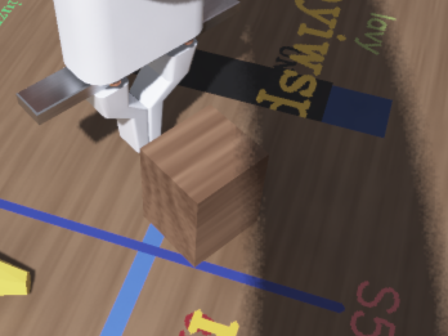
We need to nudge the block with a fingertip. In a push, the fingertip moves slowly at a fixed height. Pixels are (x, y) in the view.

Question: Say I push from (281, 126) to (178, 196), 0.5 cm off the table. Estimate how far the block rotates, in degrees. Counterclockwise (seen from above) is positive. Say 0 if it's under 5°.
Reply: 58
